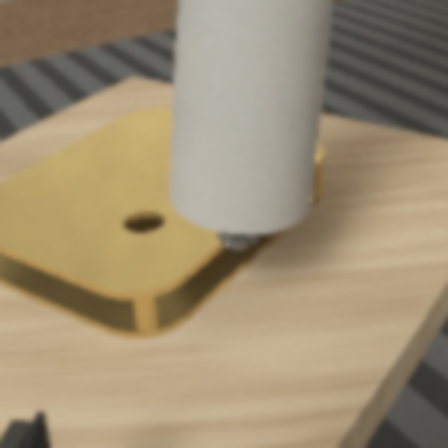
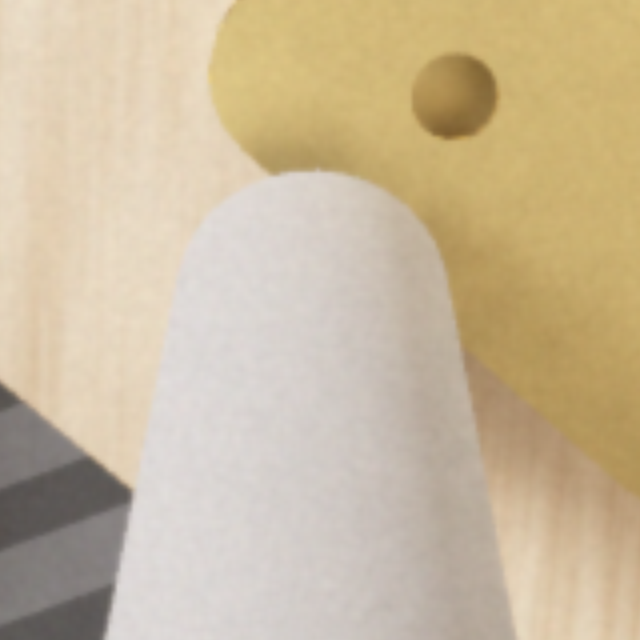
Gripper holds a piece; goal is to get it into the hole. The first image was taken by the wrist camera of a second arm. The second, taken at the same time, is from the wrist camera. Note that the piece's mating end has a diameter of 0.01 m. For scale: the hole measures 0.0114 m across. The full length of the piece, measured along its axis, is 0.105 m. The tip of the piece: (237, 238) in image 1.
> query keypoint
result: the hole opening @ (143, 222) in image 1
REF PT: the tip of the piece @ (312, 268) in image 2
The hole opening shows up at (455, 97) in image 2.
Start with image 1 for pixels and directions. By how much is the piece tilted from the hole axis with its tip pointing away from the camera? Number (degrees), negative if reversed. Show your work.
If it were straight, the piece would be seen about 58° from end-on
It's seen about 57° from end-on
Its back end leans 58 - 57 = 1° toward the camera, so its tip points away from the camera
Answer: 1

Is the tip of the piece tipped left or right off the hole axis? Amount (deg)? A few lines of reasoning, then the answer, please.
Tip at (237, 238)
50 mm back along its center line: (252, 40)
If it were straight, that would be at (228, 38)
The difference has a component of 23.0 px right
At about 4.69 px/mm, that's 23.0 / 4.69 = 4.9 mm
Its back end leans asin(4.9 / 50) = 6° that way, so its tip points left
Answer: left, 6°

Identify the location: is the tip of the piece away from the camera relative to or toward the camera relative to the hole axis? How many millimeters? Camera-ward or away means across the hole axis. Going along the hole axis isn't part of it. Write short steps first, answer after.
Tip at (237, 238), hole at (143, 222)
Gap along the axis ≈ 3.2 mm
Pushed straight in, it lands at (237, 249)
Its miss has a component of 34.4 px toward the camera
Scale that way ≈ 2.04 px/mm
Offset = 34.4 / 2.04 = 16.9 mm
Answer: toward, 16.9 mm
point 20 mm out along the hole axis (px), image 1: (136, 153)
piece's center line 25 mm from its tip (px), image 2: (312, 345)
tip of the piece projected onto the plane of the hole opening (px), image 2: (311, 261)

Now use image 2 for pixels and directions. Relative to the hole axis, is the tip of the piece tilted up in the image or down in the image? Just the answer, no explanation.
up

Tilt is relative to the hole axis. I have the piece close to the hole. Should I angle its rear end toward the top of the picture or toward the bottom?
Top

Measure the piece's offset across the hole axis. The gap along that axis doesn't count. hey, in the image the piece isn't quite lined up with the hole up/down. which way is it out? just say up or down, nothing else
down
